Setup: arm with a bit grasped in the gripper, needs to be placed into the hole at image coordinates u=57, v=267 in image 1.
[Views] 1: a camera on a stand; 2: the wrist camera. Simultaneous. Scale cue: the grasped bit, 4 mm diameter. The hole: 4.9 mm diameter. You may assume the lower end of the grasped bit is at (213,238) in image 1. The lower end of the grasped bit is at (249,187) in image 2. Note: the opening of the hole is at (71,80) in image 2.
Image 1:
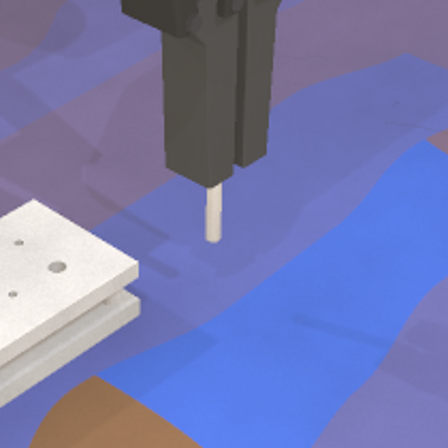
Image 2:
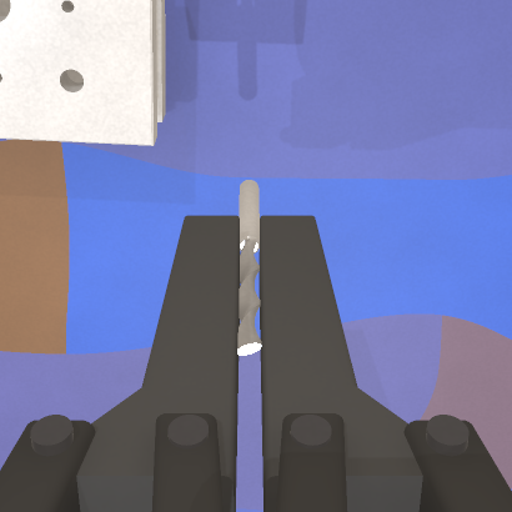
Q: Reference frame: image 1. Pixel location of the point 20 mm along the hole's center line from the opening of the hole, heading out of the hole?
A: (53,205)
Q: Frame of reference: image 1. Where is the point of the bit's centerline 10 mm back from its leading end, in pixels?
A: (213,208)
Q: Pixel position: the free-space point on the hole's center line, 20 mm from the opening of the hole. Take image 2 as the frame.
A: (43,119)
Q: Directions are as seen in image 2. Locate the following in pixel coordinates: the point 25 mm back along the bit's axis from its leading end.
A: (249,251)
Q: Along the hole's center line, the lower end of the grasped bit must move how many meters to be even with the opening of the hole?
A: 0.0002 m
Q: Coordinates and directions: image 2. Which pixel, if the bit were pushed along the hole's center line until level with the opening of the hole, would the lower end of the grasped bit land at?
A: (249,186)
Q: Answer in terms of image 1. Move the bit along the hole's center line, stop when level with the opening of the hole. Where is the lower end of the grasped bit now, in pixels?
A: (213,239)
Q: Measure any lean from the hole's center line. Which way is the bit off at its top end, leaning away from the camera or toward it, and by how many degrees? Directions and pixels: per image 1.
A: Away from the camera, 2°
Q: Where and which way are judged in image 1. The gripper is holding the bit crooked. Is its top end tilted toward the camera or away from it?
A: away
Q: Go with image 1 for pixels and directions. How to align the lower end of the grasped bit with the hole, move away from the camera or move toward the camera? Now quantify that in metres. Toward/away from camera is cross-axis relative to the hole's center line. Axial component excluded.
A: Toward, 0.0090 m
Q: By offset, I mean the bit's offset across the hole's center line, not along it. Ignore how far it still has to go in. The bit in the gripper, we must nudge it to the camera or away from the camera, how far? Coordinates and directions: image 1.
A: To the camera, 9.0 mm.
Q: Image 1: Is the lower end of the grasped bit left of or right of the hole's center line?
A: Right
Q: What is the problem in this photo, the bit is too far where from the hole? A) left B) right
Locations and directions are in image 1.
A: B
